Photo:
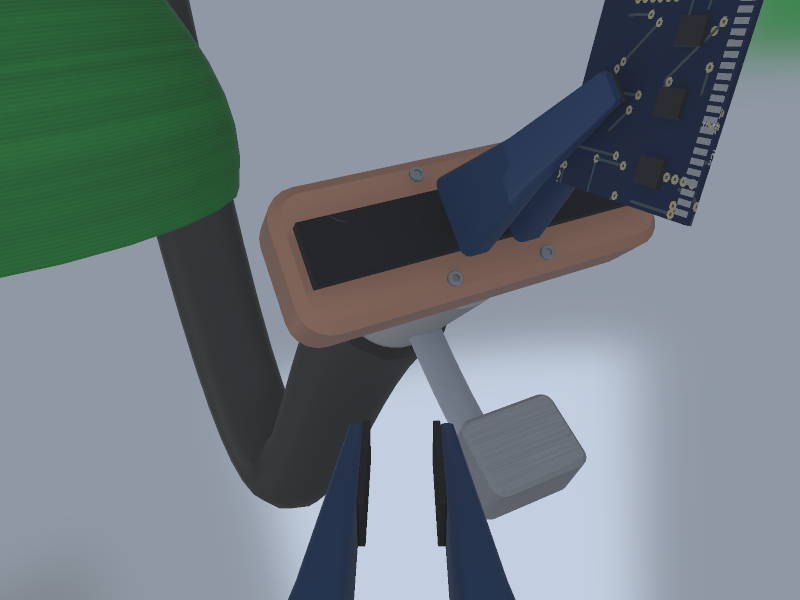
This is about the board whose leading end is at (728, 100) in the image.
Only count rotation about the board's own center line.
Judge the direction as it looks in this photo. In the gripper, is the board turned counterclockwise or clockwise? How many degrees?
Clockwise, 20 degrees
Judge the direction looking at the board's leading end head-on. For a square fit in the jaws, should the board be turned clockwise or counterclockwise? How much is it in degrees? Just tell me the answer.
Counterclockwise, 20 degrees
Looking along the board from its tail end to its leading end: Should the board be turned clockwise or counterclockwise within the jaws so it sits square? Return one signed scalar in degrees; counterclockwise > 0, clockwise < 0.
-20
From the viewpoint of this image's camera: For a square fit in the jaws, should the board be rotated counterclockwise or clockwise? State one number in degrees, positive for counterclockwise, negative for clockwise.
20
